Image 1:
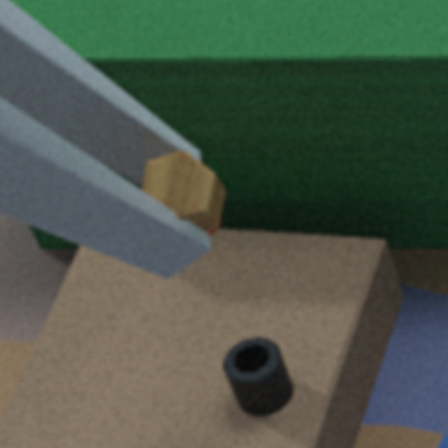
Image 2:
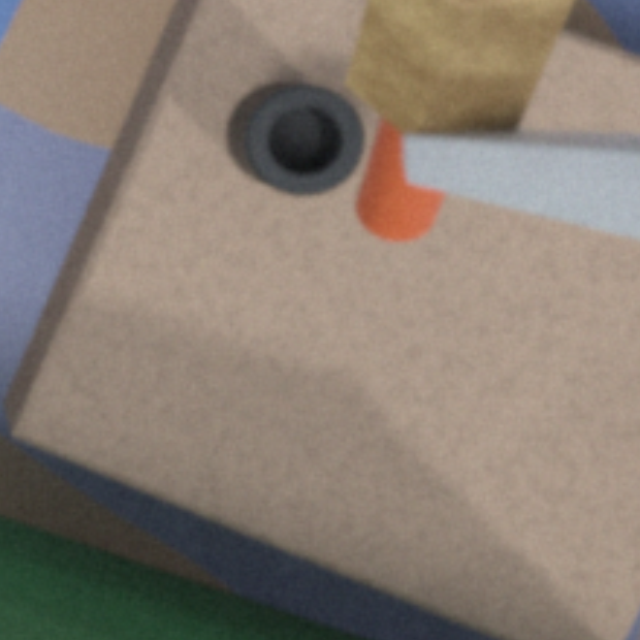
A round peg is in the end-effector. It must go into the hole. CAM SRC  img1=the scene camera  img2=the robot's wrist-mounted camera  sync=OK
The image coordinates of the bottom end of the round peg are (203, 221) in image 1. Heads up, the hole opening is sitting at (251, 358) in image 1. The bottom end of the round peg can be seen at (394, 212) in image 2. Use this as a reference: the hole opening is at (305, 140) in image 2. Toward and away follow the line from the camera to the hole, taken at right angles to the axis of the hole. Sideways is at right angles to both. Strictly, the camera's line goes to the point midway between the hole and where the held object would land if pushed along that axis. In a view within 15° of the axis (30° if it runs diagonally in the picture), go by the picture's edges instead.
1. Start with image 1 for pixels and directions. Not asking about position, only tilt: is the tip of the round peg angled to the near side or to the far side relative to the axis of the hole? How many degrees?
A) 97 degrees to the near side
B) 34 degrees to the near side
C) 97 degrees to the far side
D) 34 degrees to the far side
D
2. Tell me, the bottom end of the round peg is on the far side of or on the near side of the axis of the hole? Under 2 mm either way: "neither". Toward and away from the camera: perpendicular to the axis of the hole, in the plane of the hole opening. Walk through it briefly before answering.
Image 1: tip at (203, 221), hole at (251, 358)
Image 2: tip at (394, 212), hole at (305, 140)
Let g be the gap along the axis, d the offset away from image 1's camera, and s the offset to the right in image 1
s ≈ 1.4 mm
In image 1 it looks 26.9 mm out along the axis: 0.66 g + 0.75 d = 26.9
In image 2 it looks 3.6 mm across the axis (down is positive): 0.87 d + 0.48 s = 3.6
Solving: g = 36.9 mm, d = 3.4 mm
Answer: Far side
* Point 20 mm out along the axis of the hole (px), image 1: (225, 294)
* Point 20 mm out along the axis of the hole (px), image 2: (353, 154)
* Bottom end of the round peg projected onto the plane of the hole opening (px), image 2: (297, 175)
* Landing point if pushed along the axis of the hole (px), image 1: (253, 344)
